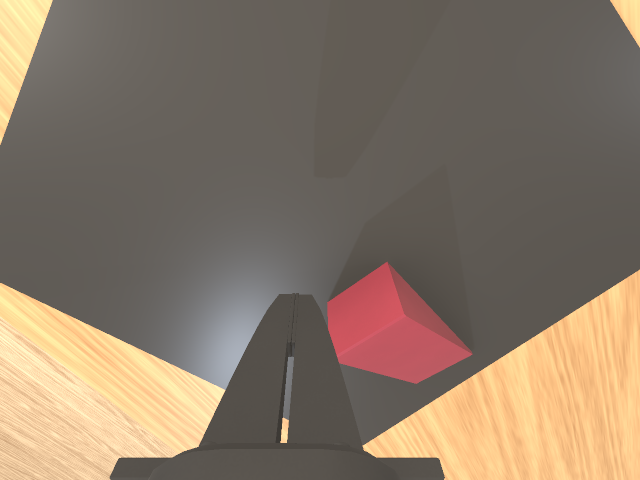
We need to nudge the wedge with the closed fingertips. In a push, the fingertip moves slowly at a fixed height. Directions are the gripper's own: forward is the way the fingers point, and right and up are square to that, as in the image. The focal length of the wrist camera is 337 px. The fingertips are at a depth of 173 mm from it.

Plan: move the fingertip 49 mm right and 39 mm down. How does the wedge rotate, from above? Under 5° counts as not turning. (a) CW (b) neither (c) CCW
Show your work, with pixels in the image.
The push goes from [295, 300] to [383, 353].
In the image, it goes mostly right.
The center of mass is at [394, 332]. Projected to the push's height, it's at [403, 365].
The push's line passes through the center of mass.
Pushing right, through the center of mass, slides it with almost no turn.
Answer: b
